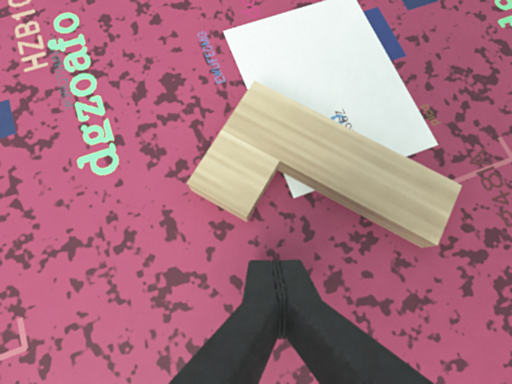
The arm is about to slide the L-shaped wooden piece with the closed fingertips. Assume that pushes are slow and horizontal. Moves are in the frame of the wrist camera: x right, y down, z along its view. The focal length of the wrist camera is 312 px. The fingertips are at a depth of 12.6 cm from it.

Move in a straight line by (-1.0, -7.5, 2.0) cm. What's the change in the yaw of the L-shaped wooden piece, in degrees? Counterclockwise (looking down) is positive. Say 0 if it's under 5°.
-54

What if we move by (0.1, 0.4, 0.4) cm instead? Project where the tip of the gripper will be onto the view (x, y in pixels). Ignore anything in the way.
(276, 283)

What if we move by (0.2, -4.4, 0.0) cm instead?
(279, 167)
